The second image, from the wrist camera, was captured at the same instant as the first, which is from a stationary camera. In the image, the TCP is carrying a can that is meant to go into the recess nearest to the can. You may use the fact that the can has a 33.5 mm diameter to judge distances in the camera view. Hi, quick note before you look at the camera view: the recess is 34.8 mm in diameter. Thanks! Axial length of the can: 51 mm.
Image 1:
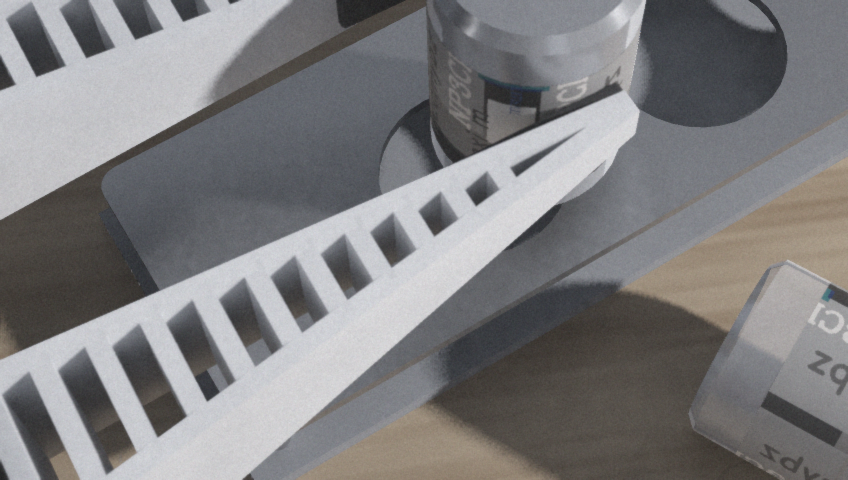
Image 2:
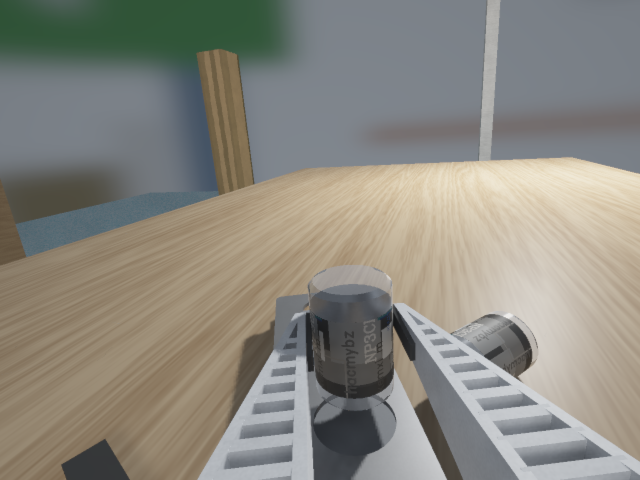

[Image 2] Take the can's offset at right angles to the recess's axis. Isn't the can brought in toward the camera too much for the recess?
No
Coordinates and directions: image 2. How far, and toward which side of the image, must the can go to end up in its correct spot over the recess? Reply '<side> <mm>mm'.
left 1.2mm
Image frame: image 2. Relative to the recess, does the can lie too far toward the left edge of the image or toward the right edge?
It lies too far toward the right edge.
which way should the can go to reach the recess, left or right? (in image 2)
left
